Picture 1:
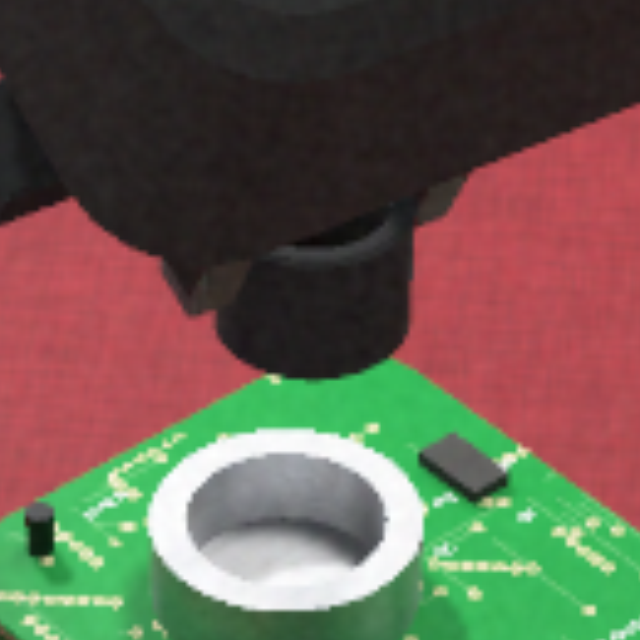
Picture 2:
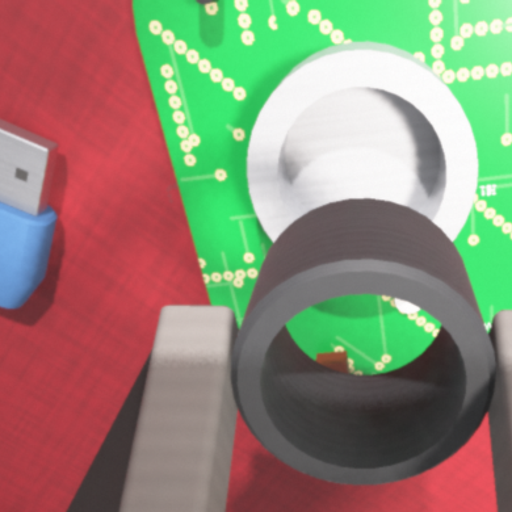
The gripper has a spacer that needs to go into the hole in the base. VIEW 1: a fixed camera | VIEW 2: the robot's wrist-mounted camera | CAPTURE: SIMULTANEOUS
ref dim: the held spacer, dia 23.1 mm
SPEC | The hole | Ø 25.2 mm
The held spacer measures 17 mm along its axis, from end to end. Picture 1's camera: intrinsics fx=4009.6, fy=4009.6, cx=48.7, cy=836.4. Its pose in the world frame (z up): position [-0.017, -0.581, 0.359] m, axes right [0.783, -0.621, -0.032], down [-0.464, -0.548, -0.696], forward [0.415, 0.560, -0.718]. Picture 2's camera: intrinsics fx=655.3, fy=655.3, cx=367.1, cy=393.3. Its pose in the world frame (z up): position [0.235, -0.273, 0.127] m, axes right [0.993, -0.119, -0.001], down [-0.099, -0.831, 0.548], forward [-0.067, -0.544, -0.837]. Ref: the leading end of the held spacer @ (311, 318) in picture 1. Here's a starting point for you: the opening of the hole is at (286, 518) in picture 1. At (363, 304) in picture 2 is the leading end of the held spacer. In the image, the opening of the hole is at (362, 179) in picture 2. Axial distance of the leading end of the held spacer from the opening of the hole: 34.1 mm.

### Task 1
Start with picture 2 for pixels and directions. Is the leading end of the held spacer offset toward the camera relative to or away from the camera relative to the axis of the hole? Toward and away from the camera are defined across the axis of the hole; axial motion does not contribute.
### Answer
Away
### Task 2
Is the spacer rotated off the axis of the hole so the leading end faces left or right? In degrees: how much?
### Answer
0 deg
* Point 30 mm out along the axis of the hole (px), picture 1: (288, 328)
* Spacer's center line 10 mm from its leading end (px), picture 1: (313, 249)
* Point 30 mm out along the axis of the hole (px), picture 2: (360, 253)
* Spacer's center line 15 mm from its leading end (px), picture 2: (363, 377)
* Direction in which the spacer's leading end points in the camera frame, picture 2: [0.00, -0.55, 0.84]
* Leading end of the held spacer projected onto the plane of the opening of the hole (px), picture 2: (364, 207)
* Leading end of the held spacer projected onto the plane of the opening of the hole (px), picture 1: (307, 535)
